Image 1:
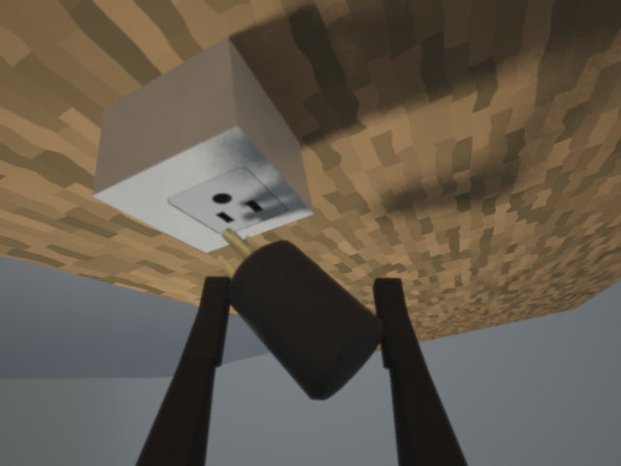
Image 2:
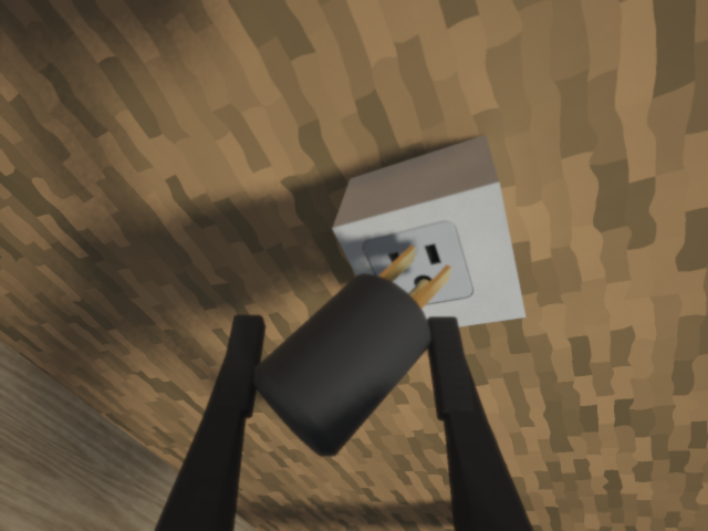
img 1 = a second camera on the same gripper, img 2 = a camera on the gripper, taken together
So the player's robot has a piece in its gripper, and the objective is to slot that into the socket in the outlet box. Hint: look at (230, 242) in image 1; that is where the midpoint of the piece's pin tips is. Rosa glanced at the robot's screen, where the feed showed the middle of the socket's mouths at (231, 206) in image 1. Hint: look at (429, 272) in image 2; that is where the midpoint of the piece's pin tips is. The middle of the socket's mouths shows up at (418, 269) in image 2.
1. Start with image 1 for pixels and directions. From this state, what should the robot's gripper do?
Tilt the piece's rear end 31° to the left and 18° further from the camera, pivoting on its tip. Turn it 23° anticlockwise, as seen from its rear end. Move the piece 1.4 mm to the right and 8.0 mm nearer to the camera. Then guide it straight in.

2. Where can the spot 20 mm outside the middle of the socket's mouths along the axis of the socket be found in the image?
(236, 256)

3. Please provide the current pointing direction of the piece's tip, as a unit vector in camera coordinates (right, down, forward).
[-0.66, -0.57, 0.49]

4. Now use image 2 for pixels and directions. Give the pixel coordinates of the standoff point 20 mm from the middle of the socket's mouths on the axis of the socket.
(416, 309)

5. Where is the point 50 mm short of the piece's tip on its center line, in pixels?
(317, 386)

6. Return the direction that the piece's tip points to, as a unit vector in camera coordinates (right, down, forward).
[0.68, -0.60, 0.42]

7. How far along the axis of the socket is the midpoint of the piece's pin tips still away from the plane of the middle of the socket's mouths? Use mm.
10.5 mm

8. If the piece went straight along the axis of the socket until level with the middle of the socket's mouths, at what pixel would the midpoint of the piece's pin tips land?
(429, 253)

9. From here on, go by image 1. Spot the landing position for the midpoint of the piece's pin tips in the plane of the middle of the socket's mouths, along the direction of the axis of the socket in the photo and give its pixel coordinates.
(228, 217)

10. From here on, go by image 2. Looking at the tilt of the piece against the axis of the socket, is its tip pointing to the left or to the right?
right

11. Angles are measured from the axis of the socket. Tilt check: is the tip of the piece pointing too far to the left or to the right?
right
